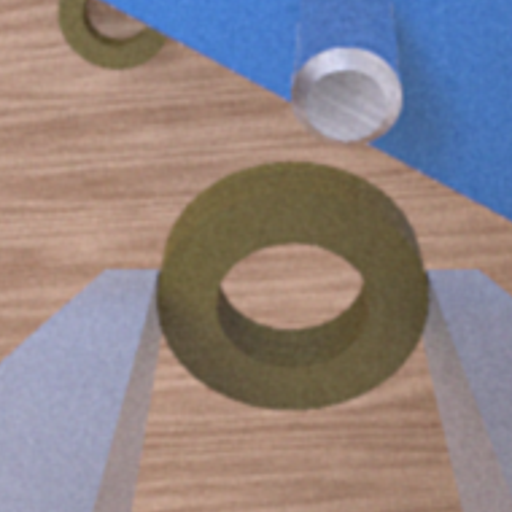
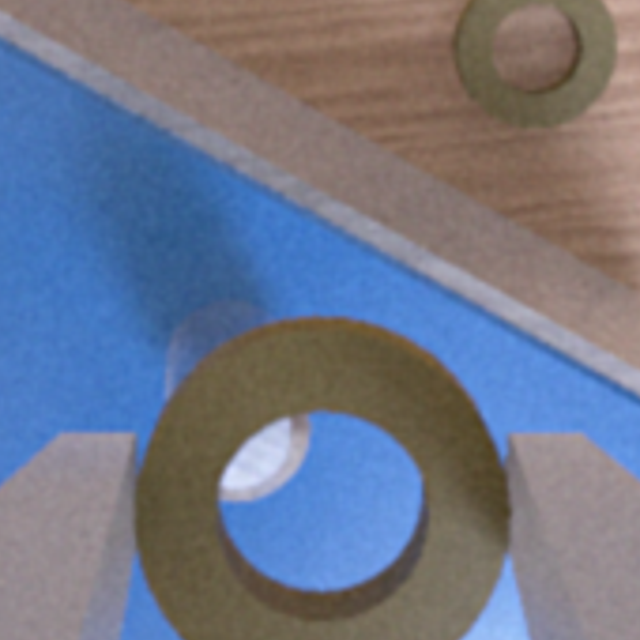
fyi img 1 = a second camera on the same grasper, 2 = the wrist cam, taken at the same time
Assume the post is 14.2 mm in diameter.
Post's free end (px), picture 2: [236, 434]
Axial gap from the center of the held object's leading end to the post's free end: 29.4 mm

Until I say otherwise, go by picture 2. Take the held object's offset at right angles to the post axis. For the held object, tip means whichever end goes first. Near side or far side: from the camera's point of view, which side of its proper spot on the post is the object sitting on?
Near side

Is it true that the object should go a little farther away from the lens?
Yes
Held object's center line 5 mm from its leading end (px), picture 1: [292, 302]
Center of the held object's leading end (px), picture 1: [291, 271]
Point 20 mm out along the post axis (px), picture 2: [243, 503]
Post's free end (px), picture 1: [346, 105]
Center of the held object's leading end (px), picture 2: [320, 491]

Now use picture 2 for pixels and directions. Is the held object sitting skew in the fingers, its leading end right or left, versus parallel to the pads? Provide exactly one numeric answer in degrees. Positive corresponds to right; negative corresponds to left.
0
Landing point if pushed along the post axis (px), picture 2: [294, 392]
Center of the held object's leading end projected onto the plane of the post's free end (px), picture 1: [302, 131]
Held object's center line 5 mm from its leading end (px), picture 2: [321, 513]
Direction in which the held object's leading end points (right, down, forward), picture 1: [0.00, -0.43, 0.90]

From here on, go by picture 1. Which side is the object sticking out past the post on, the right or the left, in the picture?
left
